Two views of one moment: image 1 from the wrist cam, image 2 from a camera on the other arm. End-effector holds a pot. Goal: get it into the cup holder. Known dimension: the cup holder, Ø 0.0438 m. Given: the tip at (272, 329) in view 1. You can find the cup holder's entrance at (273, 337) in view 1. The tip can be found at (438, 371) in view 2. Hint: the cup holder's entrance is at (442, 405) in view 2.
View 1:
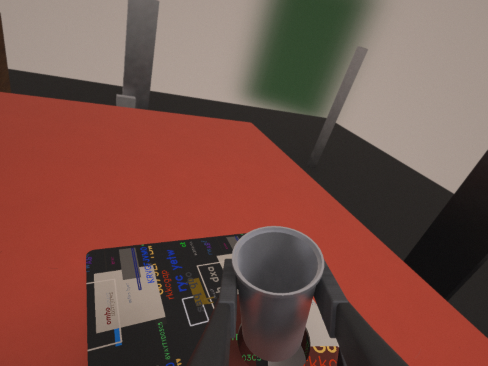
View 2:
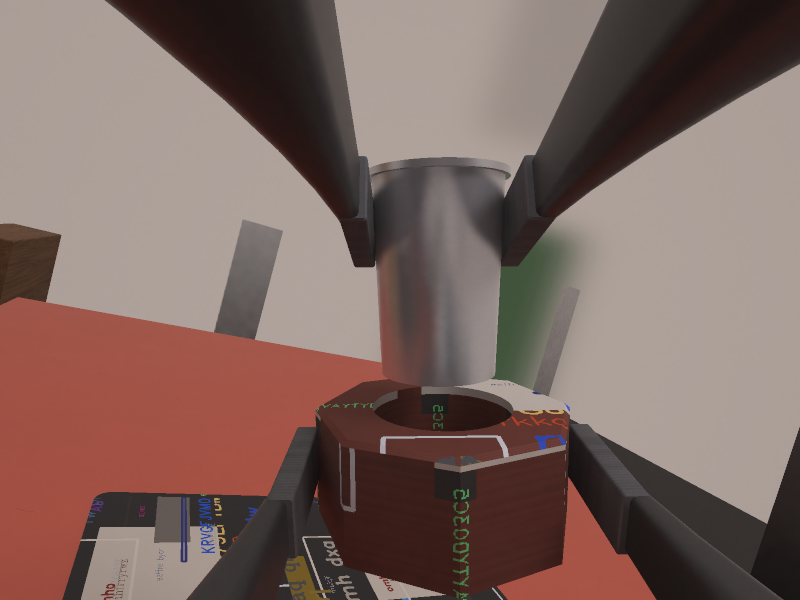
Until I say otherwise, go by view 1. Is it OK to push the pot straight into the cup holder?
Yes. It's lined up and straight, so guide it straight in.
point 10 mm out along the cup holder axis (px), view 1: (274, 328)
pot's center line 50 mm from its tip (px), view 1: (276, 270)
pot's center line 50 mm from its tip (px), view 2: (437, 206)
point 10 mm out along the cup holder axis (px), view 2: (442, 374)
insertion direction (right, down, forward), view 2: [0.01, 1.00, 0.10]
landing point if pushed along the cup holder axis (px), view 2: (438, 407)
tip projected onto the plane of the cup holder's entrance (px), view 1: (271, 341)

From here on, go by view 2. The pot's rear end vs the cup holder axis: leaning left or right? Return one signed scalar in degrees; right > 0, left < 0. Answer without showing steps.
0

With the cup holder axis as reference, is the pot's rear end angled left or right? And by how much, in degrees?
0°

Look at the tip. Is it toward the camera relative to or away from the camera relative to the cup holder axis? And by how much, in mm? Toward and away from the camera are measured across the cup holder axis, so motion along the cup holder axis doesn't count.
toward, 2 mm

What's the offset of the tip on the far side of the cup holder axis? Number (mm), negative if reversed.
-2
